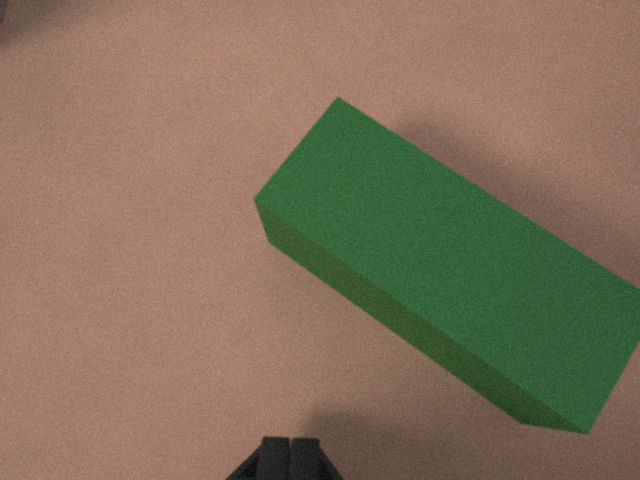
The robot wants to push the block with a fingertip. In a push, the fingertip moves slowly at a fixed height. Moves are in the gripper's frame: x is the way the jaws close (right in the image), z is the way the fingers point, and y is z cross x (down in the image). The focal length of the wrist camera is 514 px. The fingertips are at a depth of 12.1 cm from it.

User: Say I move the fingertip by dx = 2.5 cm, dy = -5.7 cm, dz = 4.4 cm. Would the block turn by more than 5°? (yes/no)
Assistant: yes
